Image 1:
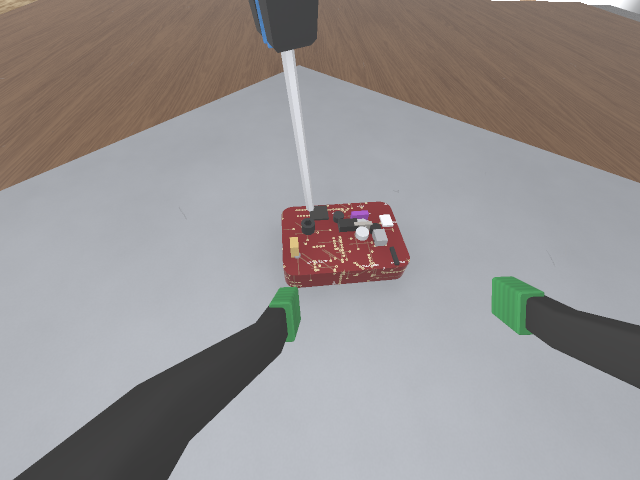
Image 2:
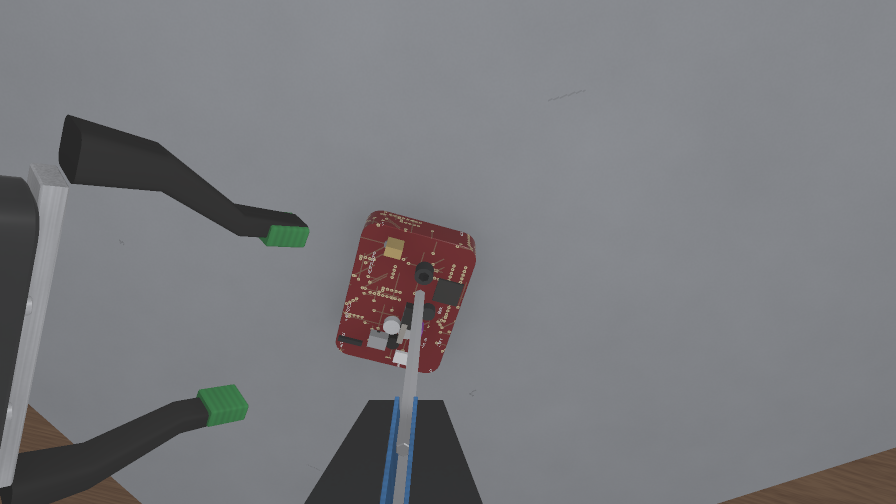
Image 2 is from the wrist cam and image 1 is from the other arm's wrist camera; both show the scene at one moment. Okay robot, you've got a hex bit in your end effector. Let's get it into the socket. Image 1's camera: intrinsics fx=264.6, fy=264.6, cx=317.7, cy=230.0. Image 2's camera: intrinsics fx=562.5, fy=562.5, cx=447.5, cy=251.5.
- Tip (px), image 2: (419, 294)
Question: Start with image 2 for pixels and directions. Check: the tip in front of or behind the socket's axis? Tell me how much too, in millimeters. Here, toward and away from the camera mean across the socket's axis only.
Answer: 1 mm behind
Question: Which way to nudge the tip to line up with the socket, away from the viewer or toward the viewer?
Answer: Toward
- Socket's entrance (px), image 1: (308, 222)
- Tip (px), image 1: (310, 208)
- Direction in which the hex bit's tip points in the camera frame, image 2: [0.00, -0.37, 0.93]
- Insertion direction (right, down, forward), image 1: [-0.02, 0.63, 0.77]
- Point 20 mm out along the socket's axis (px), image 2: (420, 305)
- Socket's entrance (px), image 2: (423, 277)
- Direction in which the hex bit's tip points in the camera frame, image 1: [0.08, 0.62, 0.78]
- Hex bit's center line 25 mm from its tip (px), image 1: (304, 168)
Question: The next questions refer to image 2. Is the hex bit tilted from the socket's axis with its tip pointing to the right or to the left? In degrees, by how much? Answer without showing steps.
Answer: 1° left
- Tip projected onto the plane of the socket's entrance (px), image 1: (310, 223)
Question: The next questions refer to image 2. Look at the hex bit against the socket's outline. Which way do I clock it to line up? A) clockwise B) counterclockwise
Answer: A
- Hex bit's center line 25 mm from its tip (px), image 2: (416, 327)
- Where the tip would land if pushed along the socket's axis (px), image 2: (421, 279)
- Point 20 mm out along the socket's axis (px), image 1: (307, 195)
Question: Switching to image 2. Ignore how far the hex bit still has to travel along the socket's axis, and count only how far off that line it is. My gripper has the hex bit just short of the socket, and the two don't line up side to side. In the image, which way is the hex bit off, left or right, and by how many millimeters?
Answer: Left, 1 mm
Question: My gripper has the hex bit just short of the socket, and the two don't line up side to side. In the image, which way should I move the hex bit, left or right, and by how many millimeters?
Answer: Right, 1 mm
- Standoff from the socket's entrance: 11 mm
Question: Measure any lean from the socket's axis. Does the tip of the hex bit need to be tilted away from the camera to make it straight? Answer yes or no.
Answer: no
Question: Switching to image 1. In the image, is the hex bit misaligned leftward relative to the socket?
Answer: No
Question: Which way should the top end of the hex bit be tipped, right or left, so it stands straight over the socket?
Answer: It should be tipped right.
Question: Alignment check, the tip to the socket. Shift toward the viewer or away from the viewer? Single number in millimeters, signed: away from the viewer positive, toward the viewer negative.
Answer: 0
